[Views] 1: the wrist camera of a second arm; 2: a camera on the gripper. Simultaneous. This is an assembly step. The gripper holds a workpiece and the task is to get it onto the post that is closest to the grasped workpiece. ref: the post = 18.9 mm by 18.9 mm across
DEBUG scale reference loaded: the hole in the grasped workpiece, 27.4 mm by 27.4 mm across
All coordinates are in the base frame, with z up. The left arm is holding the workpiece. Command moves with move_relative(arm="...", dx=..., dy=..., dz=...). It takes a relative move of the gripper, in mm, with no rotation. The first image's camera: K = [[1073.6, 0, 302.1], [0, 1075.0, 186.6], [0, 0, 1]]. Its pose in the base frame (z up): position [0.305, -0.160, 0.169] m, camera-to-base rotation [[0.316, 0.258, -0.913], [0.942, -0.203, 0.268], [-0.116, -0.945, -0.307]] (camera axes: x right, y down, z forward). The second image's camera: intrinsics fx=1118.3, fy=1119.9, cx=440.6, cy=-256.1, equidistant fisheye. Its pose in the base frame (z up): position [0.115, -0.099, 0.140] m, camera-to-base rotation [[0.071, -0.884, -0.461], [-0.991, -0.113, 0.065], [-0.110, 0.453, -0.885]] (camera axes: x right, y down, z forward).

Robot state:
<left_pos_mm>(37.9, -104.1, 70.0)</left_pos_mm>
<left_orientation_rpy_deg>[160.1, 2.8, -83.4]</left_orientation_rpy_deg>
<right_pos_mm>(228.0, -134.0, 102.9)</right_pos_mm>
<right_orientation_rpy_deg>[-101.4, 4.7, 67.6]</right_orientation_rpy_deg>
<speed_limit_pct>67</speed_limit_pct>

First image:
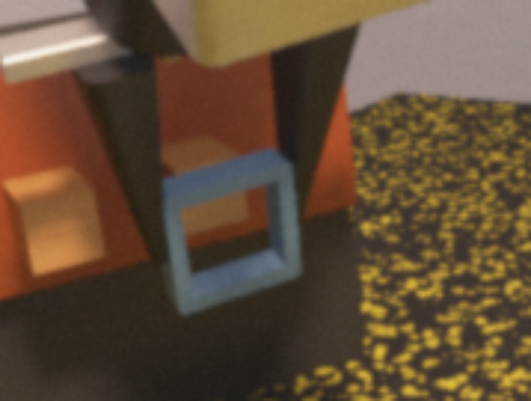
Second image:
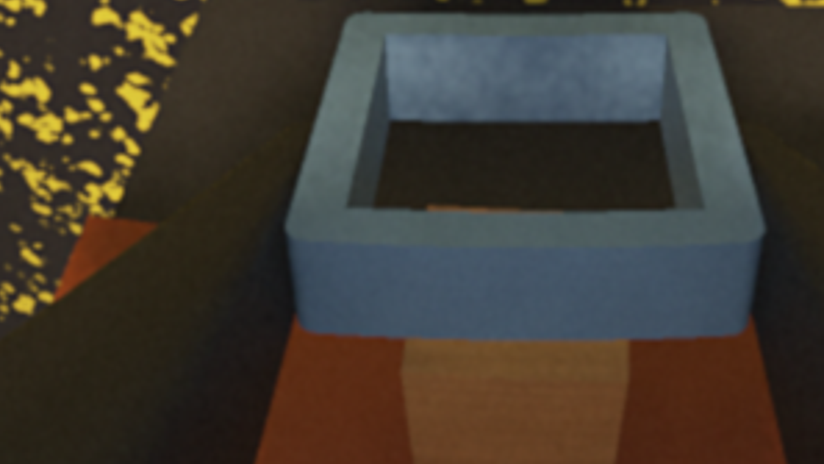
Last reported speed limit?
67%
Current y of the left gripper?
-104.1
